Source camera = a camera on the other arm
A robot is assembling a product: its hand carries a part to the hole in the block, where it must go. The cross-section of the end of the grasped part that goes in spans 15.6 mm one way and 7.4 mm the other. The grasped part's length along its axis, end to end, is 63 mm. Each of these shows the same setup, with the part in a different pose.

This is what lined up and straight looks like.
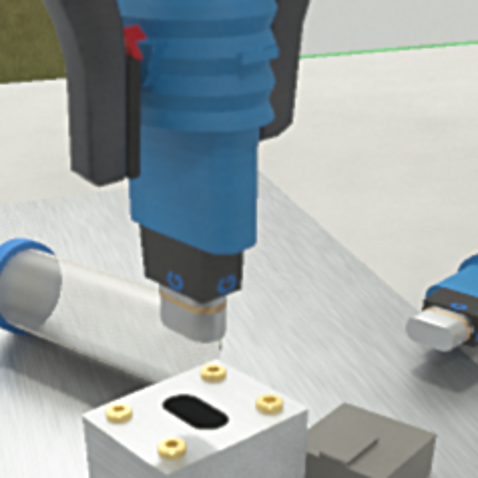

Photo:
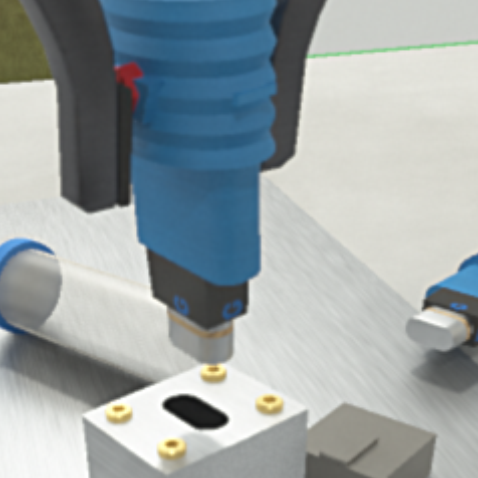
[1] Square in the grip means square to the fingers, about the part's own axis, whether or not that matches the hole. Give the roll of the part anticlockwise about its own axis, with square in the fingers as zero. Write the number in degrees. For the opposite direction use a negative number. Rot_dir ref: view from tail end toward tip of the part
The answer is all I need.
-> 0
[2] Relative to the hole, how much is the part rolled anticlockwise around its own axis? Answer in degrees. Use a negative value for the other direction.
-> -3
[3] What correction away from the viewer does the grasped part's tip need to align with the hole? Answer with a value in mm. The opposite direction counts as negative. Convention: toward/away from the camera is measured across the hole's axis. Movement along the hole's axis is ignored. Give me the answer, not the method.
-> 1.7
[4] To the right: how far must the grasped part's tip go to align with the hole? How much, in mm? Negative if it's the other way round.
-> -1.5
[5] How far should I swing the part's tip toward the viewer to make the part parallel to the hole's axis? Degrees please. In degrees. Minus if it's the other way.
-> 4

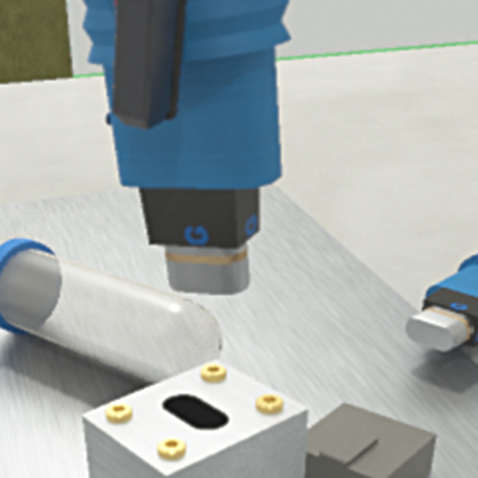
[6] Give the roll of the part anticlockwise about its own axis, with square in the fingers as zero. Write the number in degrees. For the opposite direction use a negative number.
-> 0
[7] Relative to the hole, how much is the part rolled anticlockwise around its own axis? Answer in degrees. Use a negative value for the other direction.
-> 24
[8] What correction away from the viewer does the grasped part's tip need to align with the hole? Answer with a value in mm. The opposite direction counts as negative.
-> 3.5
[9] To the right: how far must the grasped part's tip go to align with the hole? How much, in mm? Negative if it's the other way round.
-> -3.2
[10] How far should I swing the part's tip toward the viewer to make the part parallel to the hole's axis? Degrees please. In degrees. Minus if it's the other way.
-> -1

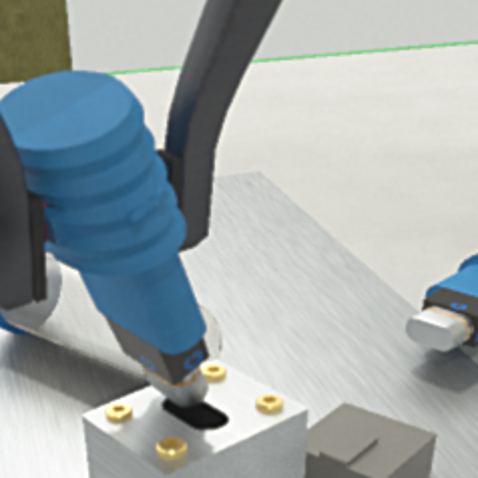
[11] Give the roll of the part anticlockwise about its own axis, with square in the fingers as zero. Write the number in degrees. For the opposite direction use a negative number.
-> -1
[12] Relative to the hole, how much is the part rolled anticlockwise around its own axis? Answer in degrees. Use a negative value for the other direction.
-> -1
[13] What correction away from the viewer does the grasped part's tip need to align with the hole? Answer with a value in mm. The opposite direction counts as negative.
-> -4.1
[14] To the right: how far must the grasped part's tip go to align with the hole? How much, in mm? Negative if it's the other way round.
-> 2.9
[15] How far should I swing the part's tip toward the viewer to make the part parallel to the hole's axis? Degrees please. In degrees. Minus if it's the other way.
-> 14

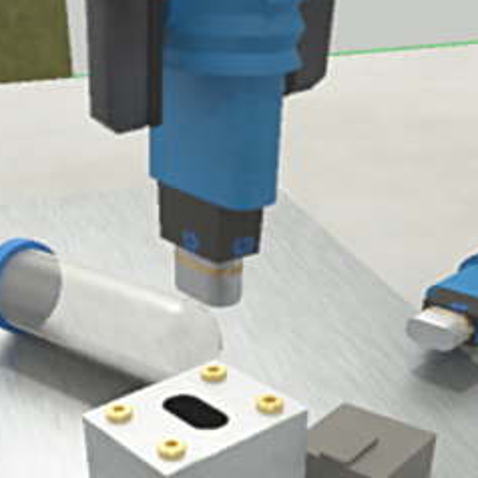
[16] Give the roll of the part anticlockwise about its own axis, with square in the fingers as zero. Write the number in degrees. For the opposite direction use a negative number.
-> 0
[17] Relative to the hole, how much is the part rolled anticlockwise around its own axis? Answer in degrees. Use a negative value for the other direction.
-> -4
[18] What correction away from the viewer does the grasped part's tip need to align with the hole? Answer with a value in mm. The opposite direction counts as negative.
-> 2.1
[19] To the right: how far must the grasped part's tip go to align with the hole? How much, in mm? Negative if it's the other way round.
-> -2.8
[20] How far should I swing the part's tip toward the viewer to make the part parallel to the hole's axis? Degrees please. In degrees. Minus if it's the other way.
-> -1

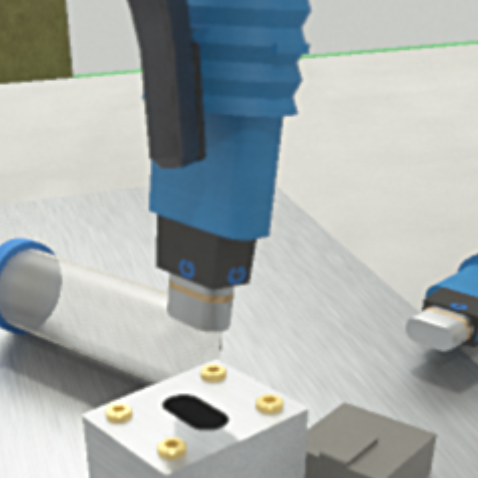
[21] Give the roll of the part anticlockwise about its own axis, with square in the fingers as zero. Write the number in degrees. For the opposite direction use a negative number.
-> -26
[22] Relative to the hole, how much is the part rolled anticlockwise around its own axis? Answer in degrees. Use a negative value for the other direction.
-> 0
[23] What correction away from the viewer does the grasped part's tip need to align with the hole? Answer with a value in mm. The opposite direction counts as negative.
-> -6.1
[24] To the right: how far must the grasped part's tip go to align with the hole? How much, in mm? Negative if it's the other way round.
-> -1.0
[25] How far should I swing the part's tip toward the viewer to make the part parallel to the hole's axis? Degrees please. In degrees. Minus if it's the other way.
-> -7

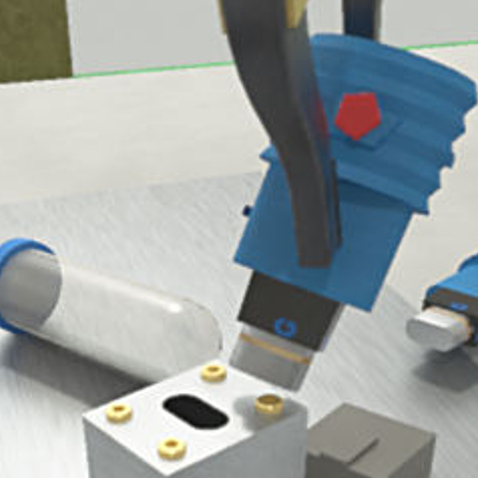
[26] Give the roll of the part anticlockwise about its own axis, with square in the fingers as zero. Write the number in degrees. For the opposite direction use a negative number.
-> -12
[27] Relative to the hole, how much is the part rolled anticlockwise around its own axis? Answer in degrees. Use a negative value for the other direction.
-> 31
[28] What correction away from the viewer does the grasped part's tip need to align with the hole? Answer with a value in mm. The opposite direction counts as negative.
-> -5.2
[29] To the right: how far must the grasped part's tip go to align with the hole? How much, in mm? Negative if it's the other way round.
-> -13.6
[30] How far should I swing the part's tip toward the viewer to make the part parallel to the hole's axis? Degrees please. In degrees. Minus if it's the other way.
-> -22
